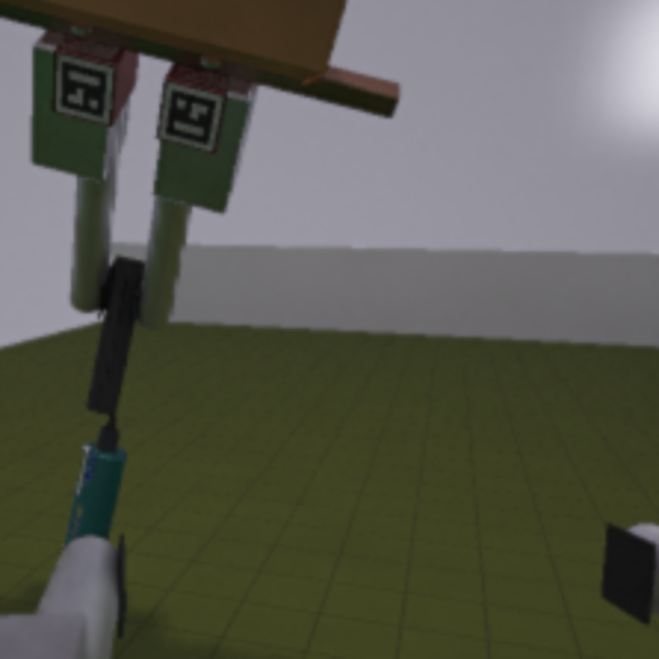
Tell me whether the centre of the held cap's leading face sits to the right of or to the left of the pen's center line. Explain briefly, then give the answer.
Leading end at (101, 411), pen at (113, 415)
Gap along the axis ≈ 1.5 mm
Pushed straight on, it lands at (100, 415)
Its miss has a component of 13.0 px to the left
Scale that way ≈ 2.75 px/mm
Offset = 13.0 / 2.75 = 4.7 mm
Answer: left

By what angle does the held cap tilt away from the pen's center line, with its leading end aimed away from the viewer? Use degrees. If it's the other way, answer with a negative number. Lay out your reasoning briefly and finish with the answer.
If it were straight, the held cap would be seen about 73° from end-on
It's seen about 80° from end-on
Its back end leans 80 - 73 = 7° away from the viewer, so its leading end points toward the viewer
Answer: -7

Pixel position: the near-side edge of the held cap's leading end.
(100, 413)

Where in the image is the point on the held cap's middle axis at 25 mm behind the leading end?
(114, 343)

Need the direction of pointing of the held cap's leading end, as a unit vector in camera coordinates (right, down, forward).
[-0.22, 0.95, 0.23]

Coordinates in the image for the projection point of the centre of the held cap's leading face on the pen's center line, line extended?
(114, 412)
